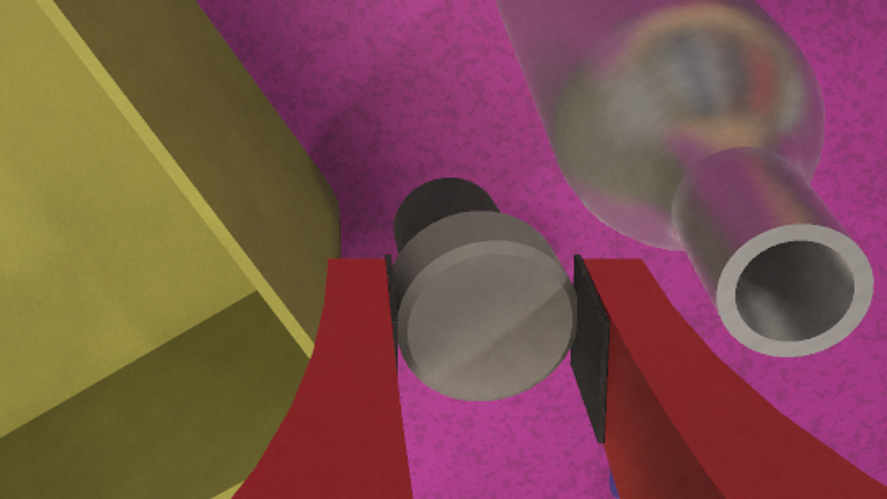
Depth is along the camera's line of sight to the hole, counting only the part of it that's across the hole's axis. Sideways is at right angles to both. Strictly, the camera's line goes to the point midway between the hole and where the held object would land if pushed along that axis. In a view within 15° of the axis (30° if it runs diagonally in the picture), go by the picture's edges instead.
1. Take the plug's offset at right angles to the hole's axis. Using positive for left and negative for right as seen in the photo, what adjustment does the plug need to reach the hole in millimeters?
-35.3 mm
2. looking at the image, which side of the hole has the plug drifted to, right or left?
left
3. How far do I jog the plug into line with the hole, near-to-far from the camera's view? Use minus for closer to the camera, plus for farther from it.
+28.2 mm
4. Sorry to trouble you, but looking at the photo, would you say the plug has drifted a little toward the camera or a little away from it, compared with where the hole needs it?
toward
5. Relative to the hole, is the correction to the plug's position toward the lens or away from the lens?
Away from the lens
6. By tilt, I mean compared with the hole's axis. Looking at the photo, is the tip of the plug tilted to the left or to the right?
To the left.
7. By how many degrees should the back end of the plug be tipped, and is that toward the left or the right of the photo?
6°, toward the left.
